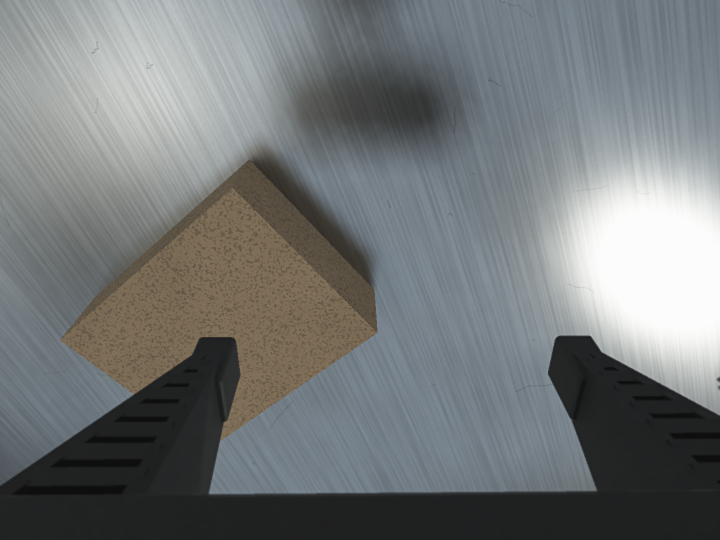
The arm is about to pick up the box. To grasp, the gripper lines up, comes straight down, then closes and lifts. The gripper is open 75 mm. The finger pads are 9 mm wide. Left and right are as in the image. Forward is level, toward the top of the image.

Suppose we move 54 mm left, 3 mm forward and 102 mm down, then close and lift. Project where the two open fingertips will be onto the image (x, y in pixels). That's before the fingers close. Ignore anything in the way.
(151, 195) and (337, 195)

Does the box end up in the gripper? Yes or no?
No

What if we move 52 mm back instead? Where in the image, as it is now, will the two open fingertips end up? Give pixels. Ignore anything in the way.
(258, 503) and (520, 501)

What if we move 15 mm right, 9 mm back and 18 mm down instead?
(308, 341) and (578, 340)

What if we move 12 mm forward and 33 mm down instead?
(256, 252) and (519, 251)

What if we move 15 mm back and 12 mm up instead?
(235, 441) and (557, 439)

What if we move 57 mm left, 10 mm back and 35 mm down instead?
(76, 312) and (322, 311)

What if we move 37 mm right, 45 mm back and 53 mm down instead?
(380, 365) and (584, 364)

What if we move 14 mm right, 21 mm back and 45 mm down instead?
(313, 324) and (537, 323)
